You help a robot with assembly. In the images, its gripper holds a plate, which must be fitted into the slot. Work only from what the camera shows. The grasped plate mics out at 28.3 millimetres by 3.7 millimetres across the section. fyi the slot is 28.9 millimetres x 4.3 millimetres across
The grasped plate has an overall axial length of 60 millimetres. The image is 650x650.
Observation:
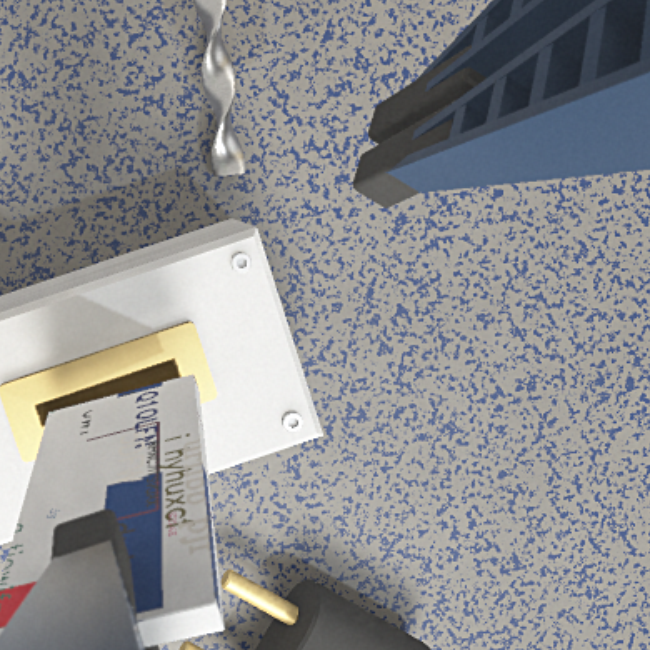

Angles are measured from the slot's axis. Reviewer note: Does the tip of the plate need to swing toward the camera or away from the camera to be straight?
The tip needs to swing 9° away from the camera.
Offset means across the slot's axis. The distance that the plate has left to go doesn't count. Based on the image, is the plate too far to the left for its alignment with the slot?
No
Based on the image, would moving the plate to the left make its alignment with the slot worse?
No
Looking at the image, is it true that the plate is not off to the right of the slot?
No
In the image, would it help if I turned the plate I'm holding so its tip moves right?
No
